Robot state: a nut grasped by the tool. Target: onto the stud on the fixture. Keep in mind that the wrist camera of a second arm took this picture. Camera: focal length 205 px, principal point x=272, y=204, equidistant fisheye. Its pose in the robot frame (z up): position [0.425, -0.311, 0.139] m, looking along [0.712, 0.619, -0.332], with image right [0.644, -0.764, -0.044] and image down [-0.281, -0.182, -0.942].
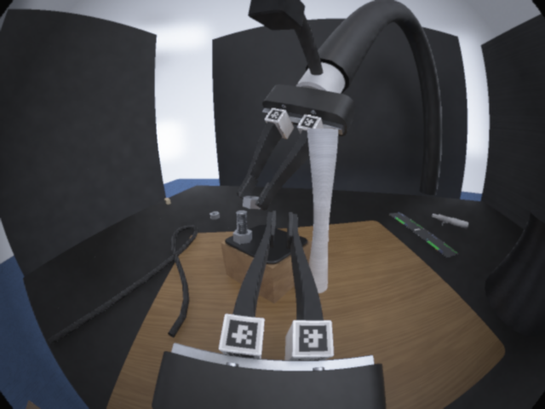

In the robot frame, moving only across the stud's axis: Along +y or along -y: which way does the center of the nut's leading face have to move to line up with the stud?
+y

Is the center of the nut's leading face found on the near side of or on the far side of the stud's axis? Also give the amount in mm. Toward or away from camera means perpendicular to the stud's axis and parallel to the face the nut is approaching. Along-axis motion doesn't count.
Hard to tell from this view: somewhere between 8 mm to the near side and 5 mm to the far side. I'd look again from closer, or from another side.

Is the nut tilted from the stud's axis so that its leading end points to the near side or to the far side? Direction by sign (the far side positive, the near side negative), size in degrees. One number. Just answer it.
-4

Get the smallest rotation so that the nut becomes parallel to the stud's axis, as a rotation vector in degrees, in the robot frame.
[-3, -8, 0]

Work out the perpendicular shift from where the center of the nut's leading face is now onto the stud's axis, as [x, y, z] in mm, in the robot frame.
[-8.4, 5.7, 0.6]
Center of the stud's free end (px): x=241, y=211
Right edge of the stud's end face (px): x=246, y=211
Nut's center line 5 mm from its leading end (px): x=252, y=201
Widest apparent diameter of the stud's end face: 10 px
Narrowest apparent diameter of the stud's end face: 3 px
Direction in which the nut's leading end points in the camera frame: [-0.13, 0.97, 0.20]
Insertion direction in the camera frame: [-0.01, 0.96, 0.28]
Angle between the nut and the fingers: 28°
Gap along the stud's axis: 4 mm
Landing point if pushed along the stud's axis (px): x=252, y=211
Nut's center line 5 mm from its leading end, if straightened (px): x=252, y=201
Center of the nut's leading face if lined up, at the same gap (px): x=241, y=207
